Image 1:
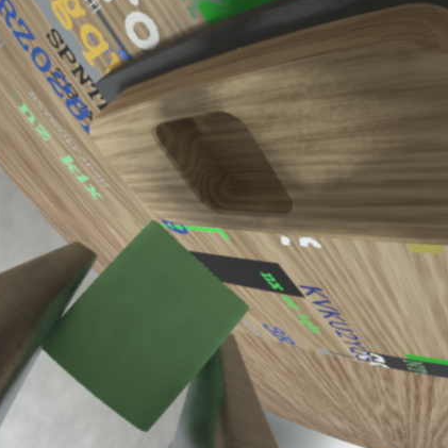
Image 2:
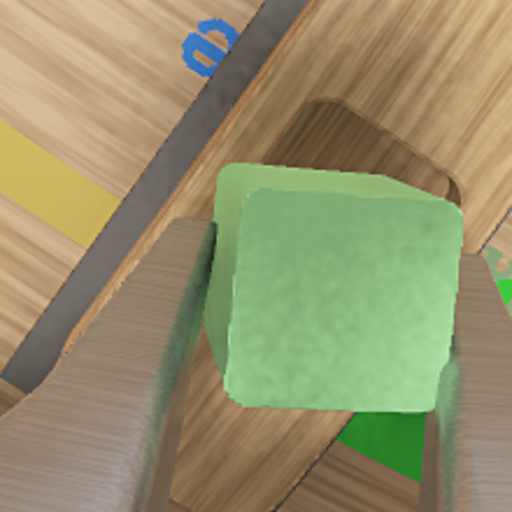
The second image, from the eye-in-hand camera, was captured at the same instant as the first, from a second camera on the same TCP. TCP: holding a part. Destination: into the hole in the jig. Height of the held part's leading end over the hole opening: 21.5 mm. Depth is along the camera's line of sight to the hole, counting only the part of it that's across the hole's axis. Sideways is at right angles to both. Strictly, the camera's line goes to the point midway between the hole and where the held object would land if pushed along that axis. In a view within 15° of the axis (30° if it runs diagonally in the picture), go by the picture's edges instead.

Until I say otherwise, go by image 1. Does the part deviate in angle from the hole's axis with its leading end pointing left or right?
right
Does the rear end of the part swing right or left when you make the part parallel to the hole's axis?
right
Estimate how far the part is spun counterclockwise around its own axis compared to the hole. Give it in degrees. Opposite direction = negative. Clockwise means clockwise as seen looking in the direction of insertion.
+29
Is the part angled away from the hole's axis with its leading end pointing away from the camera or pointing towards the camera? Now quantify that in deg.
towards, 8°
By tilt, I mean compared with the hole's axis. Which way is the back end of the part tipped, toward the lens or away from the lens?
Away from the lens
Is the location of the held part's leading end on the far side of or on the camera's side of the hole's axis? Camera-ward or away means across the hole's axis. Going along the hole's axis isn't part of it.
far side
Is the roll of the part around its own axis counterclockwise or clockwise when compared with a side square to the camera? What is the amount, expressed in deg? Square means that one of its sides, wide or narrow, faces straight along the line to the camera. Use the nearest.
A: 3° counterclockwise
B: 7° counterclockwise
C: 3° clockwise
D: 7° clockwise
D
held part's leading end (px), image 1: (190, 267)
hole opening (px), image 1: (219, 170)
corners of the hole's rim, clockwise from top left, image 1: (146, 127), (233, 110), (299, 216), (210, 211)
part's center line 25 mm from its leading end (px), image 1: (107, 362)
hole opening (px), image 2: (341, 219)
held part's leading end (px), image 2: (300, 257)
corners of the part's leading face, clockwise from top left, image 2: (218, 160), (398, 176), (380, 348), (201, 338)
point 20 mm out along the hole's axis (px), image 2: (352, 260)
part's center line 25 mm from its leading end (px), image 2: (338, 297)
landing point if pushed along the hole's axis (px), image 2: (296, 213)
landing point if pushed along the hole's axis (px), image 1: (242, 190)
